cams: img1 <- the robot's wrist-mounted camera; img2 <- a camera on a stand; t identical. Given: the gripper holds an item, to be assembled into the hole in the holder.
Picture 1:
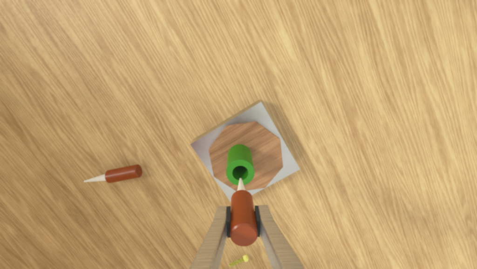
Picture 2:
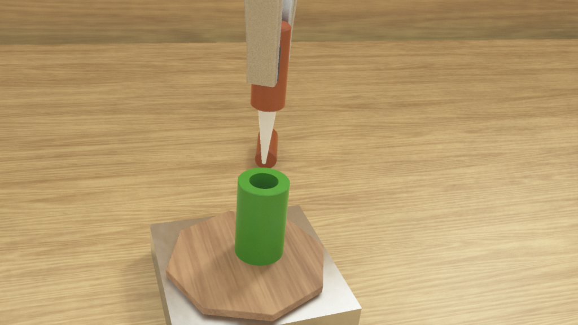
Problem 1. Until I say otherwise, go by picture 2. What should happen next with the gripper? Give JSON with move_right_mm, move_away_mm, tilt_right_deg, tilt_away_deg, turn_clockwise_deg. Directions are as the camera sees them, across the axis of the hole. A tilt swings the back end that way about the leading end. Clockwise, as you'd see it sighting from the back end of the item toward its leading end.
{"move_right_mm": 0.8, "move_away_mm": -0.1, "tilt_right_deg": 0, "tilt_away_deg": 0, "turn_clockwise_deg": 0}
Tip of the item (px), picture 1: [240, 178]
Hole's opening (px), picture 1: [240, 173]
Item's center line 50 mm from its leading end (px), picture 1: [242, 208]
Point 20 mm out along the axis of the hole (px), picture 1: [240, 182]
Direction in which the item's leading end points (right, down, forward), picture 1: [-0.02, -0.28, 0.96]
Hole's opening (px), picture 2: [263, 180]
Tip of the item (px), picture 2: [263, 162]
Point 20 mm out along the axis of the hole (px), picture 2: [265, 151]
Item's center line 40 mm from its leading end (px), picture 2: [268, 99]
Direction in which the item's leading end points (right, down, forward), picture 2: [-0.08, 0.86, 0.51]
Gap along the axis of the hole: 12.1 mm
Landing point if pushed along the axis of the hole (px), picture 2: [262, 180]
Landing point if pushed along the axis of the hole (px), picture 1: [240, 173]
